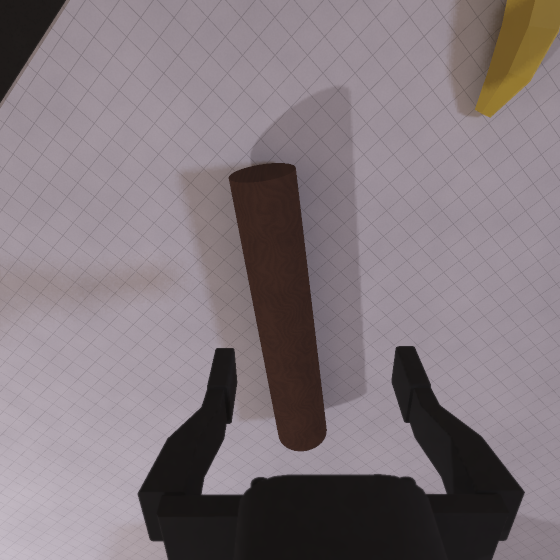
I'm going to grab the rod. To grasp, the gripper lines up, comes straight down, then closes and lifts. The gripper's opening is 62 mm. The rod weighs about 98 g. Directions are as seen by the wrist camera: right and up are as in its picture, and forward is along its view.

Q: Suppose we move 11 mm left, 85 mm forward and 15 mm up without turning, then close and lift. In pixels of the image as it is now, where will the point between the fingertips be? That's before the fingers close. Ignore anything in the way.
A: [285, 311]

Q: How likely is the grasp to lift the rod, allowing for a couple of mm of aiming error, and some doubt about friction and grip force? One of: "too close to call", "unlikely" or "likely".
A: likely
